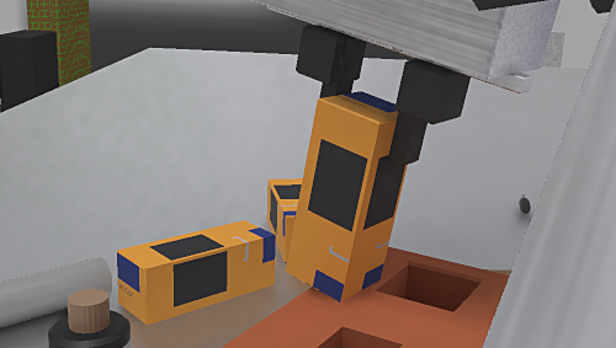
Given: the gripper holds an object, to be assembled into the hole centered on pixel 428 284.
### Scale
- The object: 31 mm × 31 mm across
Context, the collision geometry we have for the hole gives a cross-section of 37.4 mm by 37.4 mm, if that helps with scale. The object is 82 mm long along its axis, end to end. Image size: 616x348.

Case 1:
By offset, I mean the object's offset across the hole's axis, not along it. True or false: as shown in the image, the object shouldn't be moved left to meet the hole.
True
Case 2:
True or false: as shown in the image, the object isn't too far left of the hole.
False
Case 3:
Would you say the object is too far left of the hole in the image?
Yes
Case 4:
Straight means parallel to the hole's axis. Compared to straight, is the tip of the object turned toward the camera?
No
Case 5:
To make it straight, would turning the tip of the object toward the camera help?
Yes
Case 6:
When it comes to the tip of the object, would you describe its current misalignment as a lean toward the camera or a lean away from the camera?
Away
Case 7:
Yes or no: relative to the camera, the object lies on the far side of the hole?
No
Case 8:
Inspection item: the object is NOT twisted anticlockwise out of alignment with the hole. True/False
True
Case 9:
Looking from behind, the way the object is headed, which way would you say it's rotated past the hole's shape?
Clockwise.
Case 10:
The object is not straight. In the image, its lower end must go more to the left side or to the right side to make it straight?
right
